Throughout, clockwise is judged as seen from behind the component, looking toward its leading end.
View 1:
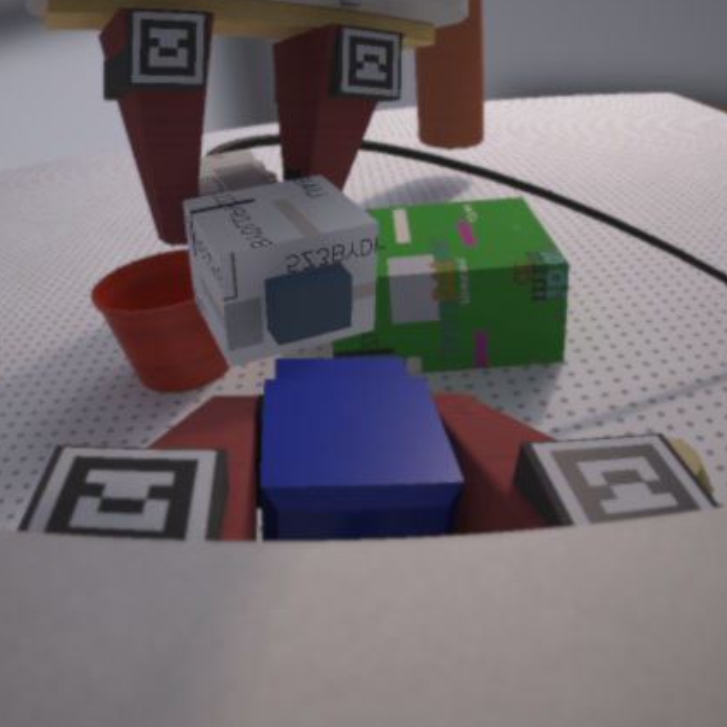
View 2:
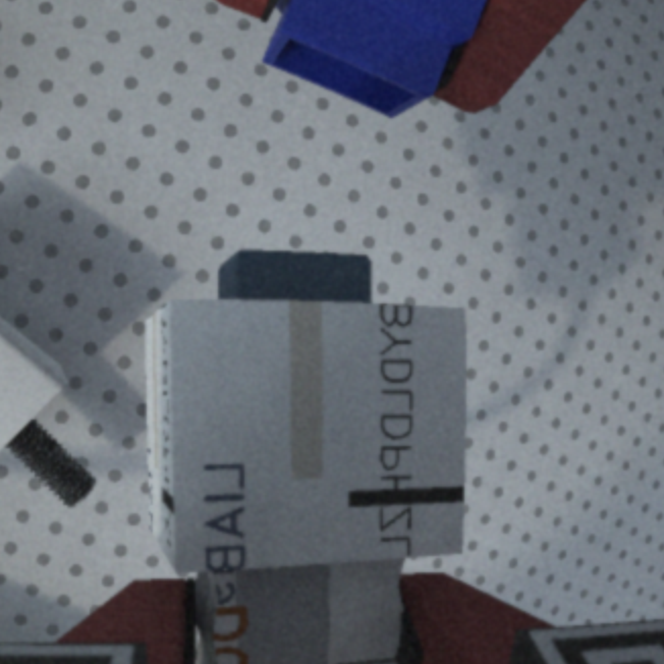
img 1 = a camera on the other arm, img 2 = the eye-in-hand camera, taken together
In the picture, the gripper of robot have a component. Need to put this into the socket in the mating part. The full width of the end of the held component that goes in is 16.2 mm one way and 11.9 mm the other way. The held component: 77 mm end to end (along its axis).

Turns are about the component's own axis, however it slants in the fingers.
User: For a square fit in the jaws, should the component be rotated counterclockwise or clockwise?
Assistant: counterclockwise
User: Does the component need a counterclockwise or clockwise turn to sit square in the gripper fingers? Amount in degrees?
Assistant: 10° counterclockwise
